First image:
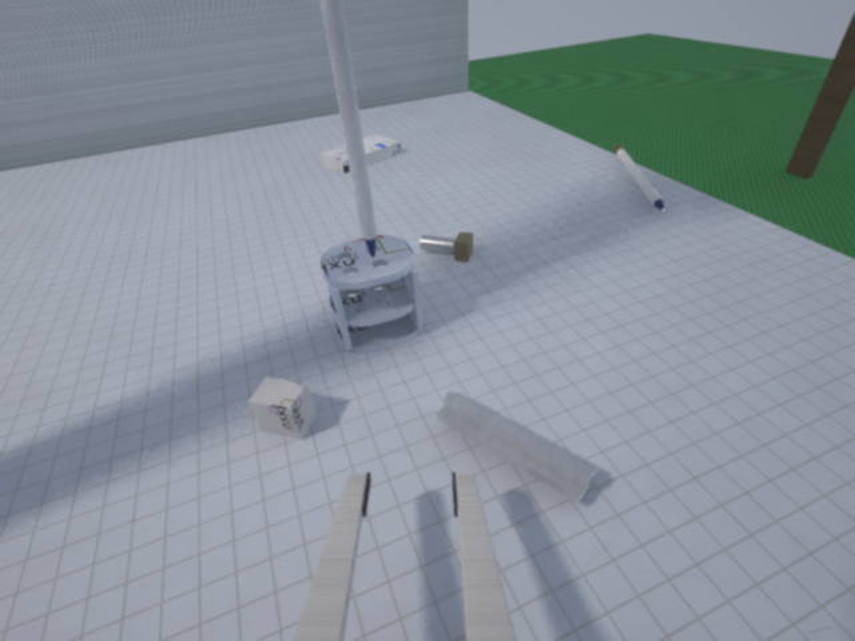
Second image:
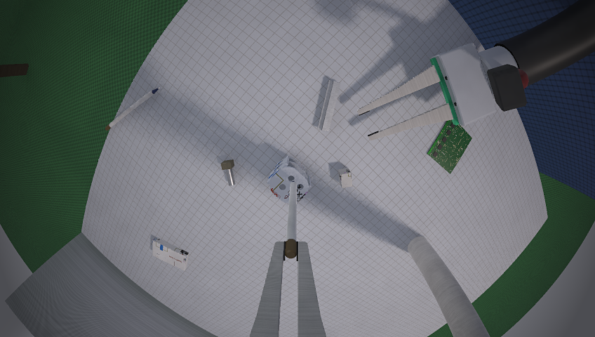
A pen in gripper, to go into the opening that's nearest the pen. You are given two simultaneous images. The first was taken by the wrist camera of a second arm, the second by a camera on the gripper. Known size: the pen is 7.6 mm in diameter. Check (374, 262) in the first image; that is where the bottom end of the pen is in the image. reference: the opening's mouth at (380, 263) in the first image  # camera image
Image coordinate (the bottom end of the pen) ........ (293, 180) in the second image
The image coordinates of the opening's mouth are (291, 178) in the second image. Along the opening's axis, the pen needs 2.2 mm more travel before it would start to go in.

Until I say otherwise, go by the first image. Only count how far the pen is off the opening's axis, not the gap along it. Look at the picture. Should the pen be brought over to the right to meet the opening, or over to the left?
right

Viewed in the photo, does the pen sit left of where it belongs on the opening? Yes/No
Yes

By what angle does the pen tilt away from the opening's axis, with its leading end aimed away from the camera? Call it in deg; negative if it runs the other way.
0

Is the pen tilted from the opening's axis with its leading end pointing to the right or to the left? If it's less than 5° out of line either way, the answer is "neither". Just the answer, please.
neither

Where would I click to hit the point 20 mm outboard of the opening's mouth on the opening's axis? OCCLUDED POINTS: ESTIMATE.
(374, 227)

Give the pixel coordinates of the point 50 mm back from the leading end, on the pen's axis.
(357, 162)

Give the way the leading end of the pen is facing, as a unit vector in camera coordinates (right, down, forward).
[0.07, 0.77, 0.63]

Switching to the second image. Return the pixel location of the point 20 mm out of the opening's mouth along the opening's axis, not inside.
(290, 184)

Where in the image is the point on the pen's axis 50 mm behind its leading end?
(292, 197)

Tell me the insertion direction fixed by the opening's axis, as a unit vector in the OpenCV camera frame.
[0.00, -0.29, 0.96]

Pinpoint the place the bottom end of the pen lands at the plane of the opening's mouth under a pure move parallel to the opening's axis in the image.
(293, 179)

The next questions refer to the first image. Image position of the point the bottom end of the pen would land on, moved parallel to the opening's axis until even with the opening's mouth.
(374, 265)
